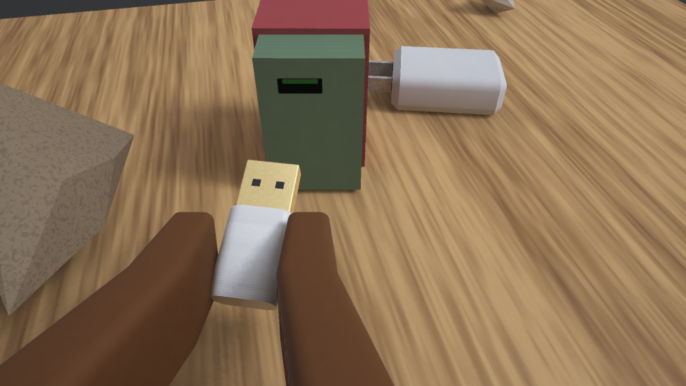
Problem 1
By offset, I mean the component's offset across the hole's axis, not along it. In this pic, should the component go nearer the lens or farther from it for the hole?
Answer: Nearer
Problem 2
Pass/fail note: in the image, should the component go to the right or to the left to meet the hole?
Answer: To the right
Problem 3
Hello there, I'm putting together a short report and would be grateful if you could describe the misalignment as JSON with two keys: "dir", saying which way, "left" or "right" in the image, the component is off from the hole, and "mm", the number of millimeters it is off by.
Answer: {"dir": "left", "mm": 3}
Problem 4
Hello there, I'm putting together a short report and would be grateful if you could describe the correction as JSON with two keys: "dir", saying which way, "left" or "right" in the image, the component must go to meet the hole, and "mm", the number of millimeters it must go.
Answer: {"dir": "right", "mm": 3}
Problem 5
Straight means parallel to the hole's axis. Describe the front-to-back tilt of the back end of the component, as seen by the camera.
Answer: Leaning away from the camera
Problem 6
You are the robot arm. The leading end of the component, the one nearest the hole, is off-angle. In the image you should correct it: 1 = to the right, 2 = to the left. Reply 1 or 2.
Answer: 2
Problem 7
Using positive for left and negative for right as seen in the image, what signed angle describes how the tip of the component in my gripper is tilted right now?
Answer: -4°
